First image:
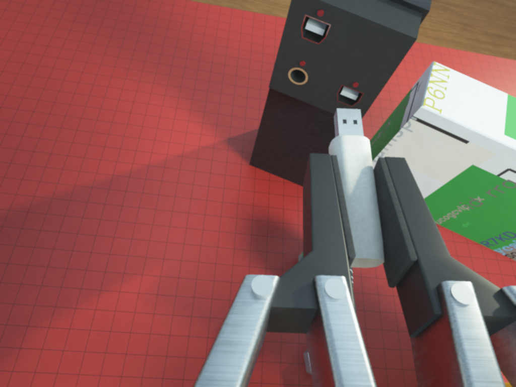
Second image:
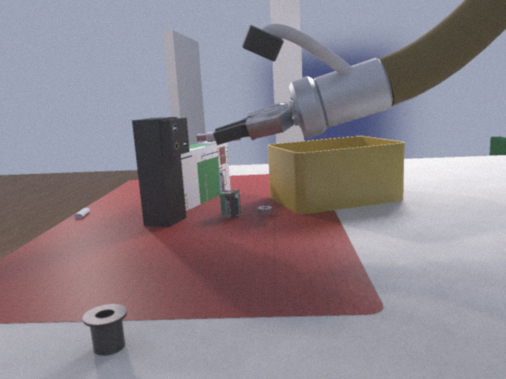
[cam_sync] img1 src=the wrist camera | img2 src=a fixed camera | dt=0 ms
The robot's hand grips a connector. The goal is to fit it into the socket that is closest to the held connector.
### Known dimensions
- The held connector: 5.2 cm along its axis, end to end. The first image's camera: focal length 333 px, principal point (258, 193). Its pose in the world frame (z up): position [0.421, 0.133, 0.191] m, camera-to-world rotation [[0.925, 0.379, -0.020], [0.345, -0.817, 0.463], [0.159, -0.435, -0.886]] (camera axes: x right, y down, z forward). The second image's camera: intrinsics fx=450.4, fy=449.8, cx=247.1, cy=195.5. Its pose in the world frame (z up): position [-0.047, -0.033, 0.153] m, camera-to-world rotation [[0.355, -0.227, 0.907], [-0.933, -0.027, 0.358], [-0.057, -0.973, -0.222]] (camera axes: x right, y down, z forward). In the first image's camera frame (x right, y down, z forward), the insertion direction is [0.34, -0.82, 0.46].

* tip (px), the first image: (345, 115)
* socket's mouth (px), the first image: (348, 96)
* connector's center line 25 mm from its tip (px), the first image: (351, 178)
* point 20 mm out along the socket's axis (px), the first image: (336, 134)
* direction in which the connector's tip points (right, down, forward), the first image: [0.04, -0.90, 0.44]
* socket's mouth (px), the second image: (185, 143)
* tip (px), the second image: (197, 137)
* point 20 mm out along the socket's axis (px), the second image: (200, 143)
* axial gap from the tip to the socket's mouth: 16.8 mm
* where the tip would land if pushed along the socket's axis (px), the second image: (184, 137)
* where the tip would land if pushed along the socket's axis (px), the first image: (355, 83)
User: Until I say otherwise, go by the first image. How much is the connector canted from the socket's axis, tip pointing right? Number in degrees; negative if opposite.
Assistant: -18
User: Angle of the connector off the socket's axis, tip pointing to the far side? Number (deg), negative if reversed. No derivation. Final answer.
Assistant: -4
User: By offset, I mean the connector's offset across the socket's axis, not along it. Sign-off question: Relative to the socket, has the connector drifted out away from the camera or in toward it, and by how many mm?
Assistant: In toward the camera, 7.0 mm
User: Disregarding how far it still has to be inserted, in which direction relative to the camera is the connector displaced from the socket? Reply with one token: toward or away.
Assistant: toward
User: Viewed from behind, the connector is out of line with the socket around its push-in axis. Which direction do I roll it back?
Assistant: Clockwise
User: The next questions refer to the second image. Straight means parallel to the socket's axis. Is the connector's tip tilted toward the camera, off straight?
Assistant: Yes.
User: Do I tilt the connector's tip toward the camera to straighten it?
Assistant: No.
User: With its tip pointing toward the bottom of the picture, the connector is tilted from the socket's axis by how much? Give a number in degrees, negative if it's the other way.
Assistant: 1
